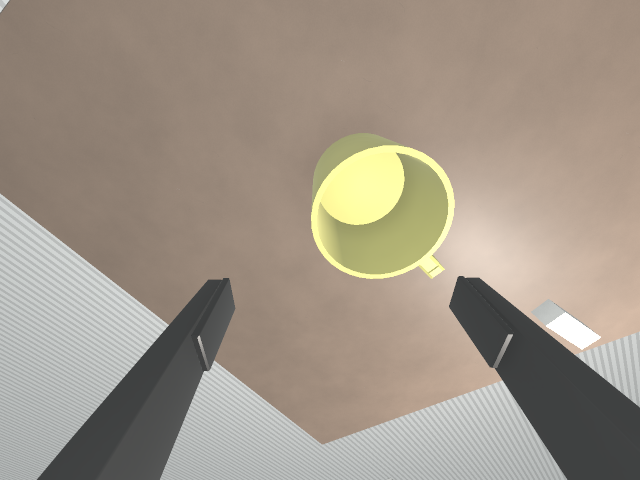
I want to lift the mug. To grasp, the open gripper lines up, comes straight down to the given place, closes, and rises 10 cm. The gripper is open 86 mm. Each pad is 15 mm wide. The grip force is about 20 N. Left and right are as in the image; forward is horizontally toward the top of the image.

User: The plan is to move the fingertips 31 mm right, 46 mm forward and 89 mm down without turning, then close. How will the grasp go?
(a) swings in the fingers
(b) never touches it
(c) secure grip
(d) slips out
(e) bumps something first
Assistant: d

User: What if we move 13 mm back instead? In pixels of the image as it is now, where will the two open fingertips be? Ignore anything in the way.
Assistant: (237, 318) and (444, 317)

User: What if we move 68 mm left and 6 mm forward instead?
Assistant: (49, 281) and (279, 279)
